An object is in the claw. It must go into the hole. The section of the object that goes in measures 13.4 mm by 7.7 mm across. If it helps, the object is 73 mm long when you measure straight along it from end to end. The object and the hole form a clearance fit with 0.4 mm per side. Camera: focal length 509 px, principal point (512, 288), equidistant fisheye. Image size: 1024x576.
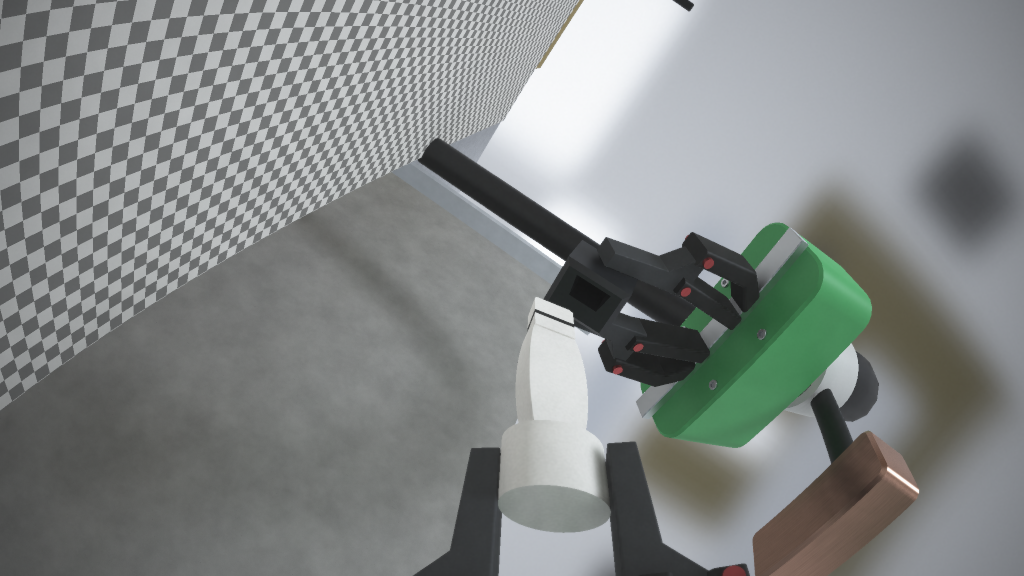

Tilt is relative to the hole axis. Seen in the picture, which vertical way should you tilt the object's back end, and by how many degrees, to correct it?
Up, 9.3°
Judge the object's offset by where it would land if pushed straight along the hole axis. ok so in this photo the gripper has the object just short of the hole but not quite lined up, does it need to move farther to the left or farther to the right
farther to the right
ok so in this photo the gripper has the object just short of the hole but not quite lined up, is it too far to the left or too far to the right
too far to the left
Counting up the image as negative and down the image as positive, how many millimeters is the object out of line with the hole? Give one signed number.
-3.3 mm
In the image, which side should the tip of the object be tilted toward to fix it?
Right
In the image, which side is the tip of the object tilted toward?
Left
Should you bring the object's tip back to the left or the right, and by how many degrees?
The right, 19.8°
